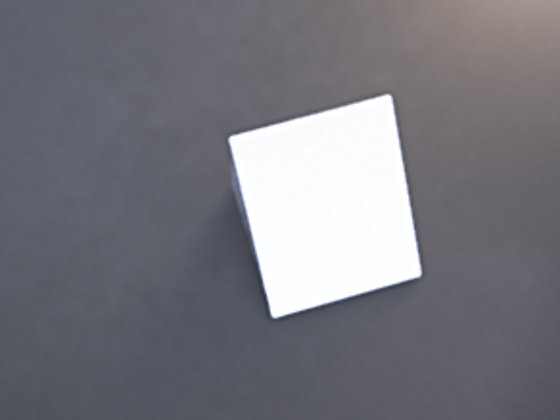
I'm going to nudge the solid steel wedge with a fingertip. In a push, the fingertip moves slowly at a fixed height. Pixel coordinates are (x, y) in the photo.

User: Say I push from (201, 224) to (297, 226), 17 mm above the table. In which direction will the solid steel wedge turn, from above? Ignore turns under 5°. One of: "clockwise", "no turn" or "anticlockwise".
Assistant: anticlockwise
